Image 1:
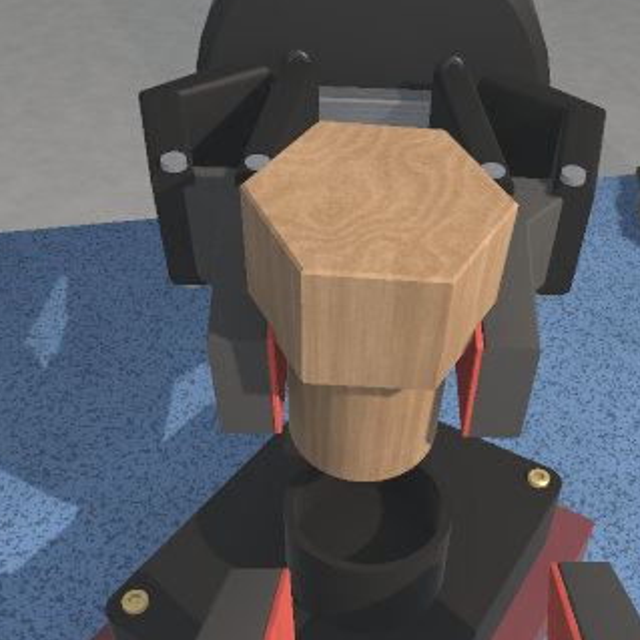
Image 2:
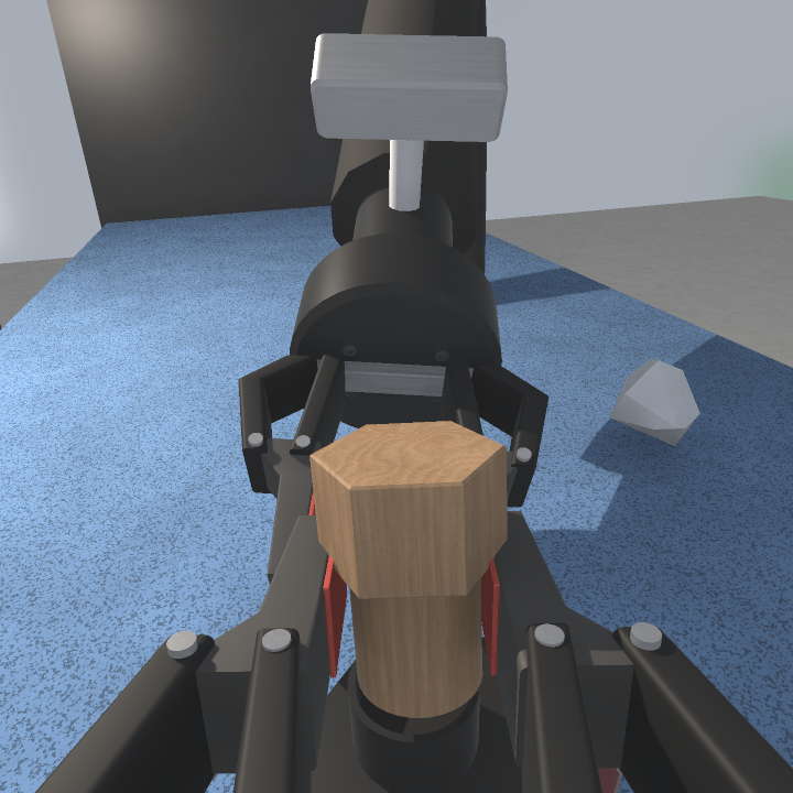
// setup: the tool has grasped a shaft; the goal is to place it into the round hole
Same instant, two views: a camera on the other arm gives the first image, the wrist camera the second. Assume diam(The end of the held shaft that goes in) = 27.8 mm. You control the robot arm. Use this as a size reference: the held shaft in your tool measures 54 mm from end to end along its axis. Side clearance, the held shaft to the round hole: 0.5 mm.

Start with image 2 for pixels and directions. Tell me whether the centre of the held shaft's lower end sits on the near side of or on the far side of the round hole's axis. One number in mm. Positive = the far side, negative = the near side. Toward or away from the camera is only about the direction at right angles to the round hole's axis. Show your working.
Image 2: tip at (420, 676), round hole at (413, 680)
Image 1: tip at (362, 426), round hole at (368, 503)
Let g be the gap along the axis, d the offset away from image 2's camera, and s the offset to the right in image 2
s ≈ 1.6 mm
In image 2 it looks 0.7 mm out along the axis: 0.64 g + 0.77 d - 0.01 s = 0.7
In image 1 it looks 14.5 mm out along the axis: 0.66 g - 0.75 d - 0.03 s = 14.5
Solving: g = 11.9 mm, d = -8.9 mm
Answer: -8.9

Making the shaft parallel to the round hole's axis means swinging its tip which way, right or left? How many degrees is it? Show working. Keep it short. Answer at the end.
Tip at (420, 676)
50 mm back along its center line: (408, 469)
If it were straight, that would be at (414, 489)
The difference has a component of 4.7 px left
At about 5.13 px/mm, that's 4.7 / 5.13 = 0.9 mm
Its upper end leans asin(0.9 / 50) = 1° that way, so its tip points right
Answer: left, 1°

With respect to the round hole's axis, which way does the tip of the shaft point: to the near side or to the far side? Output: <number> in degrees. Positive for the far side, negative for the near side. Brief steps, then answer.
Tip at (420, 676)
50 mm back along its center line: (408, 469)
If it were straight, that would be at (414, 489)
The difference has a component of 22.9 px to the far side
At about 2.84 px/mm, that's 22.9 / 2.84 = 8.1 mm
Its upper end leans asin(8.1 / 50) = 9° that way, so its tip points to the near side
Answer: -9
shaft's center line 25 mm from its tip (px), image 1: (369, 336)
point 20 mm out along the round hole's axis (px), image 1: (372, 428)
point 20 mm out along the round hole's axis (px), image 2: (411, 619)
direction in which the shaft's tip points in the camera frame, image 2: [0.06, 0.96, 0.27]
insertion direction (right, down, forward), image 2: [0.04, 0.90, 0.43]
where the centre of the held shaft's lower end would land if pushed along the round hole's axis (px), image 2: (421, 712)
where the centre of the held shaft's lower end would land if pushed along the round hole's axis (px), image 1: (360, 469)

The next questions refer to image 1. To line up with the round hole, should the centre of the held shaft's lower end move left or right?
right

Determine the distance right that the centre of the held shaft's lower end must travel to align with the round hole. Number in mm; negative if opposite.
+1.9
